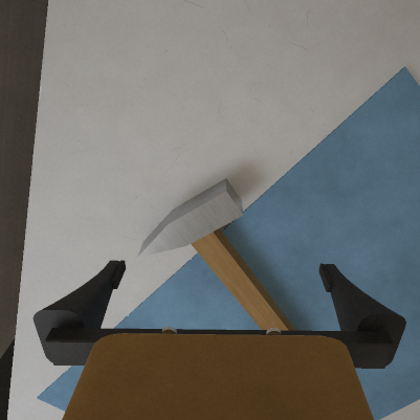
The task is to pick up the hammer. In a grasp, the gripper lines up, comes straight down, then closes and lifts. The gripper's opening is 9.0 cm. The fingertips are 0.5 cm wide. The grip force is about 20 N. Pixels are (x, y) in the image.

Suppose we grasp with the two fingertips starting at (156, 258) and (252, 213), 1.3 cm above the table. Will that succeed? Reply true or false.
true
